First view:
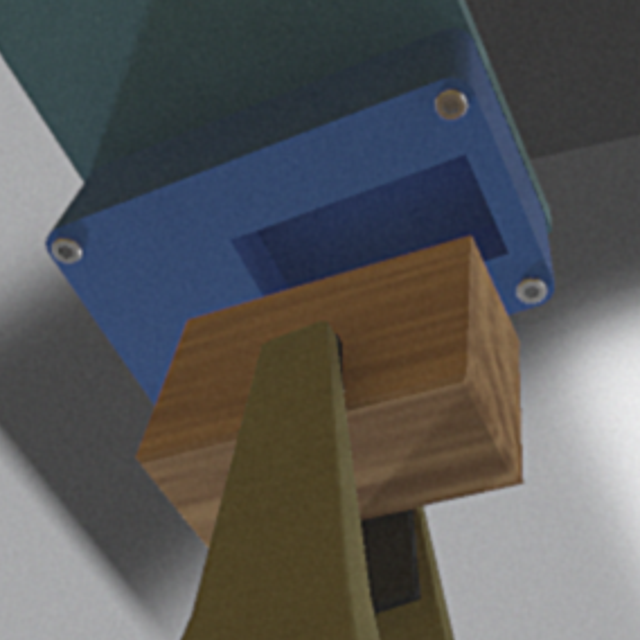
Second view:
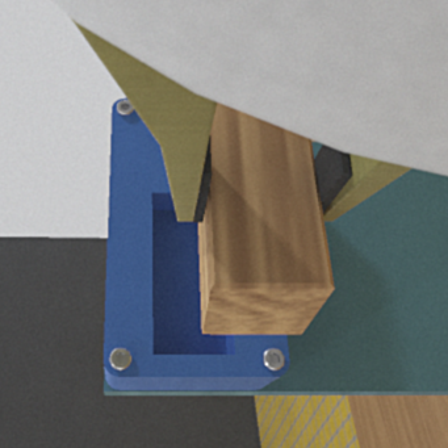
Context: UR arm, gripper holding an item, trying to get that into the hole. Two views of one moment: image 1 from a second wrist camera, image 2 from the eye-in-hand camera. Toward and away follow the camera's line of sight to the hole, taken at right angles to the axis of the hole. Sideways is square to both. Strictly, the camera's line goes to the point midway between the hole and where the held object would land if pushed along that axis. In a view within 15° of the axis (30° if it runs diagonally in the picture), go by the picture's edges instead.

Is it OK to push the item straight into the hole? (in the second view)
No. Swing the item's back end 5° right, pivoting on its leading end. Move the item 10.5 mm left. Then push it straight in.
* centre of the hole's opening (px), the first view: (369, 246)
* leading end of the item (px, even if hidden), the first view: (352, 326)
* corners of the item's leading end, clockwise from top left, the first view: (194, 318), (468, 237), (512, 334), (252, 403)
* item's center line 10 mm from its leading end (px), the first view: (346, 363)
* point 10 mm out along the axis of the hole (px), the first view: (365, 269)
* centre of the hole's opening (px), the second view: (191, 268)
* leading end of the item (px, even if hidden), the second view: (243, 233)
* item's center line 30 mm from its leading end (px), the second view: (257, 180)
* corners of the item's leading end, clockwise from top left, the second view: (198, 150), (275, 150), (297, 331), (205, 331)
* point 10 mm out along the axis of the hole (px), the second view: (194, 259)
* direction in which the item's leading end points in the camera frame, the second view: [0.02, 0.51, 0.86]
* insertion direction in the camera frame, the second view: [-0.05, 0.46, 0.88]
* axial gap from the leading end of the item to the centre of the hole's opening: 46.6 mm
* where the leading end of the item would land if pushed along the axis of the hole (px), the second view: (218, 281)
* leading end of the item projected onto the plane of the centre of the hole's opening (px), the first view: (370, 206)
